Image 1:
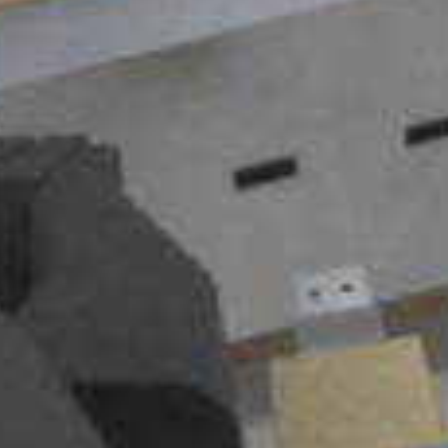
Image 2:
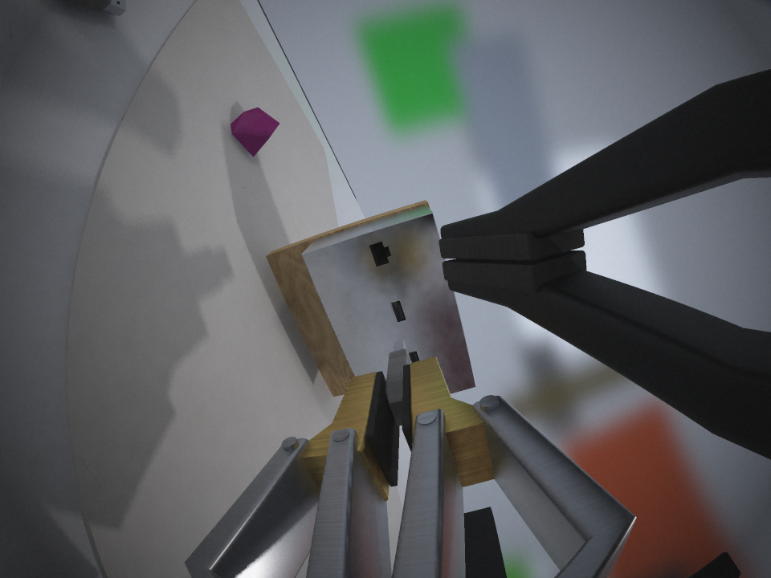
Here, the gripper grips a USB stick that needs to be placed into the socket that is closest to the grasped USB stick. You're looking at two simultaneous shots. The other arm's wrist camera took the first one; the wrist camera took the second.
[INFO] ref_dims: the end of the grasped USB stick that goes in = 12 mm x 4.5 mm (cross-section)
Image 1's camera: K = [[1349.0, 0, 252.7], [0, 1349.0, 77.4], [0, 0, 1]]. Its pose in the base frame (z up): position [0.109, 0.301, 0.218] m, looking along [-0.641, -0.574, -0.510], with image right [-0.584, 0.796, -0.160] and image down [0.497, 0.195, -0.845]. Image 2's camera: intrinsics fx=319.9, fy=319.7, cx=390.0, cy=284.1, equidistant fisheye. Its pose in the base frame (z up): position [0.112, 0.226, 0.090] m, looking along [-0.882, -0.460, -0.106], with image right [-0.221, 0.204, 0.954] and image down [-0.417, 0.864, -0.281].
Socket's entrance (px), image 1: (265, 172)
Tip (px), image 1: (328, 279)
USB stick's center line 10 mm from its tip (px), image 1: (336, 318)
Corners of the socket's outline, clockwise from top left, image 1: (232, 170), (295, 154), (299, 175), (236, 191)
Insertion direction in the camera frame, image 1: [-0.20, -0.48, 0.86]
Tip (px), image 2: (402, 351)
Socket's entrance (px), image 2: (398, 311)
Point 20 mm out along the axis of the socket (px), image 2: (399, 329)
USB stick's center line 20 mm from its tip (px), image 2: (402, 373)
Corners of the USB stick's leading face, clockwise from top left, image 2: (393, 341), (403, 338), (410, 361), (401, 364)
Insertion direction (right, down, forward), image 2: [0.00, -0.36, 0.93]
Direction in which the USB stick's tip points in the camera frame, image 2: [0.05, -0.24, 0.97]
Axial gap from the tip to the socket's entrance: 34.5 mm
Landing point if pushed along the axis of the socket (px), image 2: (400, 317)
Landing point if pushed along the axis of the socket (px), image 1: (283, 168)
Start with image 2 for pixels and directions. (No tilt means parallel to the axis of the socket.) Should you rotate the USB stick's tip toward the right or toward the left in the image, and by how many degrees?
Toward the left, 2°
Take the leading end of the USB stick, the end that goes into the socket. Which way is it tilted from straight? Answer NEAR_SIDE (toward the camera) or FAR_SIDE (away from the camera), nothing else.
FAR_SIDE
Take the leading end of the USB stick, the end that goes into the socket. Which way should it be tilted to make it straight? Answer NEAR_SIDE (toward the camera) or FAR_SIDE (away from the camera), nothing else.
NEAR_SIDE
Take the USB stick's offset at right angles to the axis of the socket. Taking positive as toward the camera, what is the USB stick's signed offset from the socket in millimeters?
-3.5 mm
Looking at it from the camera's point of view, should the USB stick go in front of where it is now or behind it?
front
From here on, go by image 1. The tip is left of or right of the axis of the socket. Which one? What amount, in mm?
Right, 3.5 mm
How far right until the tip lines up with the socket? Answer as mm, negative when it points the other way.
-3.5
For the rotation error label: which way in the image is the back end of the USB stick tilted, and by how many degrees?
Left, 8°
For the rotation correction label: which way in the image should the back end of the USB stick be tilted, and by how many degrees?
Right, 8°
